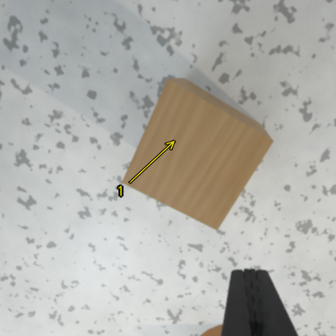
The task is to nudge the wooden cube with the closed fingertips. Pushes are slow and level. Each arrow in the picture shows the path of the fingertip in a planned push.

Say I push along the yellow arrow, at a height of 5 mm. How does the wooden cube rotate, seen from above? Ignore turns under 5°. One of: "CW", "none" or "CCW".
CW
